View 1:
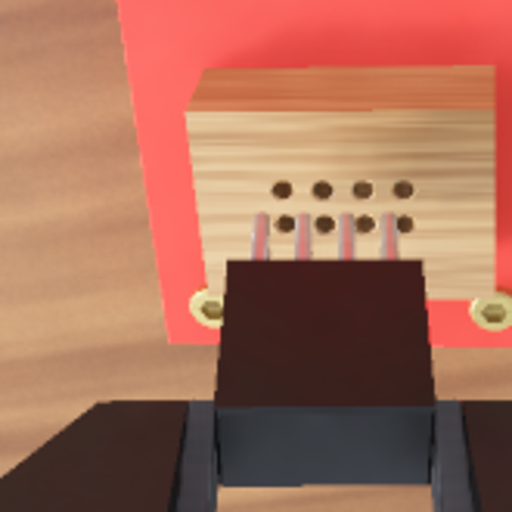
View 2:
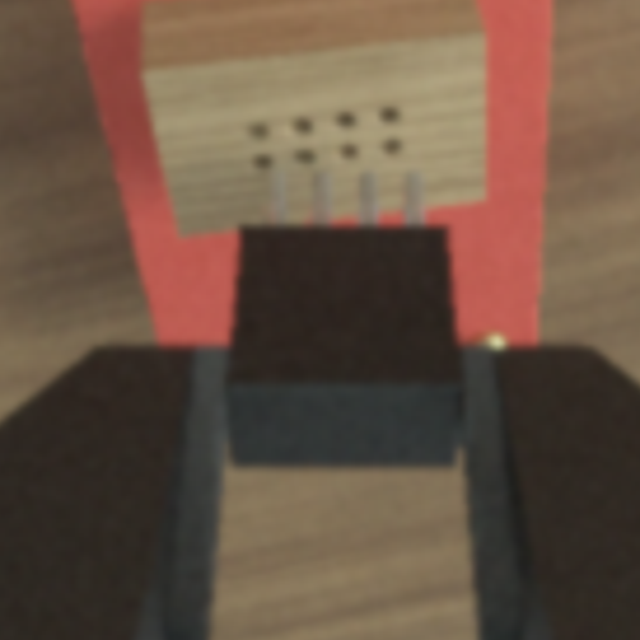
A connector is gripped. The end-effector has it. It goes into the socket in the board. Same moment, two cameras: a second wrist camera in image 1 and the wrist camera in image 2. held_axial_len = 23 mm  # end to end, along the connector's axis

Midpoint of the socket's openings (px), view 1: x=344, y=208
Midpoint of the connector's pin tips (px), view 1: x=325, y=234
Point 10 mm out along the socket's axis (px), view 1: x=332, y=273
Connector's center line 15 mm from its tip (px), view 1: x=325, y=364
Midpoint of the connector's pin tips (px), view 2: x=344, y=193
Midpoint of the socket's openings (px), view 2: x=324, y=140
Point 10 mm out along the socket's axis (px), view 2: x=336, y=234
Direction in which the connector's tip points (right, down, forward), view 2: [-0.01, -0.58, 0.81]
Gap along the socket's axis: 0.5 cm
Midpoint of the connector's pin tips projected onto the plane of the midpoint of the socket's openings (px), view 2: x=337, y=145
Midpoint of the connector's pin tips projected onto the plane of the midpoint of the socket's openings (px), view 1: x=331, y=201
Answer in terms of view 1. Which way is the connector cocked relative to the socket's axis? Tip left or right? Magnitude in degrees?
7° left
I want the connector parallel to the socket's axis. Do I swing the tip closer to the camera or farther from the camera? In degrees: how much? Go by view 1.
6° farther
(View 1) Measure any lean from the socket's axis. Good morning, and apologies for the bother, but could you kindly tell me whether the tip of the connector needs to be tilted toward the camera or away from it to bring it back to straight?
Away
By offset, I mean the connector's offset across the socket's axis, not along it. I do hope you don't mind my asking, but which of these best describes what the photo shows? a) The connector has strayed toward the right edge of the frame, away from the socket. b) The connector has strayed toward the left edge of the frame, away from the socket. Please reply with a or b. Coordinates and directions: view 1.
b
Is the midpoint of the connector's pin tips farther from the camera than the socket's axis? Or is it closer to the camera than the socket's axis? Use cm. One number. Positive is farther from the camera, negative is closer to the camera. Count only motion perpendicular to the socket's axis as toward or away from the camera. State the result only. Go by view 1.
0.0
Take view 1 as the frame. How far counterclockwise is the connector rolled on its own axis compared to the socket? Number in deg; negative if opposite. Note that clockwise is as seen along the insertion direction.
-4
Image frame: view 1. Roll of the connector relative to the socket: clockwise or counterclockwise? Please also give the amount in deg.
4° clockwise
